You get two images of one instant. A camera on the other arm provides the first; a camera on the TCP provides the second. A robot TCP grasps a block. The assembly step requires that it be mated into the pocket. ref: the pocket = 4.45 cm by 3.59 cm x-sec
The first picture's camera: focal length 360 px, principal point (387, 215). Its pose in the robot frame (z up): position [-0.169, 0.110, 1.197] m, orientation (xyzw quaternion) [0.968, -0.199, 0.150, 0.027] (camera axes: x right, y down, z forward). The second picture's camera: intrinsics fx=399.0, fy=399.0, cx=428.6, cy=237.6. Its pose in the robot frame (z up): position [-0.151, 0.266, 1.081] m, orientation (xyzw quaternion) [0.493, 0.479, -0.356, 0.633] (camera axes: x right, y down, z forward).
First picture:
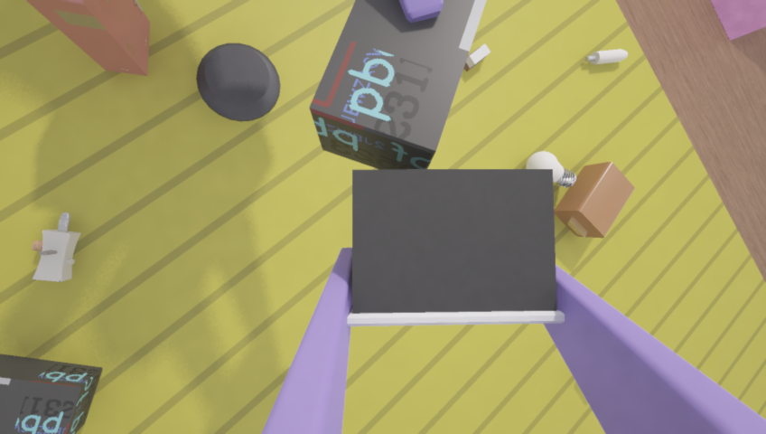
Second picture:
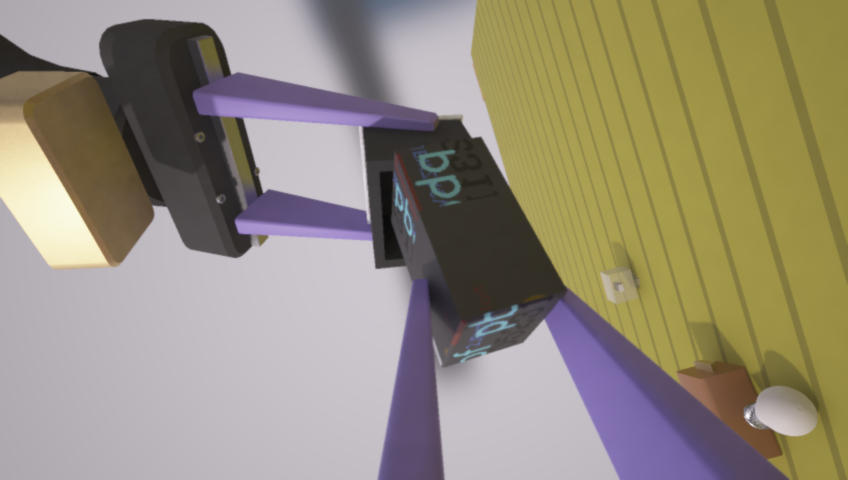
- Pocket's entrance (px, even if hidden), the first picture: (438, 181)
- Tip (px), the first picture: (371, 151)
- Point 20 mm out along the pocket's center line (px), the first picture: (438, 121)
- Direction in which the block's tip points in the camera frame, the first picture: [-0.32, 0.92, -0.22]
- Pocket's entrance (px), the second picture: (424, 216)
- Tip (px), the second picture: (432, 181)
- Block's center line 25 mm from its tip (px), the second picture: (455, 235)
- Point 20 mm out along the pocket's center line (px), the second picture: (433, 245)
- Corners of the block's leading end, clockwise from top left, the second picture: (396, 149), (477, 136), (459, 205), (392, 218)
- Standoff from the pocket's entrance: 10.0 mm
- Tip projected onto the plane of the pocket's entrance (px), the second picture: (427, 168)
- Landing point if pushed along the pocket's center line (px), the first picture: (371, 181)
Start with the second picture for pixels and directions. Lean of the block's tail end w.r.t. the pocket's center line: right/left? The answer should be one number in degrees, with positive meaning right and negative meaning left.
3
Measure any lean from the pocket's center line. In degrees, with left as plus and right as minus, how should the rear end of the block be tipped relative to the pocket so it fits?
+3°
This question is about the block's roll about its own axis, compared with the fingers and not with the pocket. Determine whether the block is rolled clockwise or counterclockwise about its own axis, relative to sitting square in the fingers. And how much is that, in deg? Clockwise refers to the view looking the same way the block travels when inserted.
6 degrees clockwise
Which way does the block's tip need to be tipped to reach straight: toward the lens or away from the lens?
Away from the lens, by 22°.
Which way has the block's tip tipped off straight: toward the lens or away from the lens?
Toward the lens, by 22°.
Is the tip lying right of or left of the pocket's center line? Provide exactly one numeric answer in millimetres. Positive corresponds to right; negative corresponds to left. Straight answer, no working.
7.0
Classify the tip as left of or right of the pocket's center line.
Right
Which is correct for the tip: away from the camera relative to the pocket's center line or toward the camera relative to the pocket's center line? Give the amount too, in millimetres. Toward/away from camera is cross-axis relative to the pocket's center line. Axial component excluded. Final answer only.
21.1 mm toward
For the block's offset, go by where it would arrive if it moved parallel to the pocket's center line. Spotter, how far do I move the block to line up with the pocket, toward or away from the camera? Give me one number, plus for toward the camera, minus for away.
-21.1 mm
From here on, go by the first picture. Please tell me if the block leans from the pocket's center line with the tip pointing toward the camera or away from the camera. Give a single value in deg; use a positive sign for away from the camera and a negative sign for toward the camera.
-11
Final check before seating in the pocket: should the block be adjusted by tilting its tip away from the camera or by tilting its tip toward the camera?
It should be adjusted by tilting its tip 11° away from the camera.
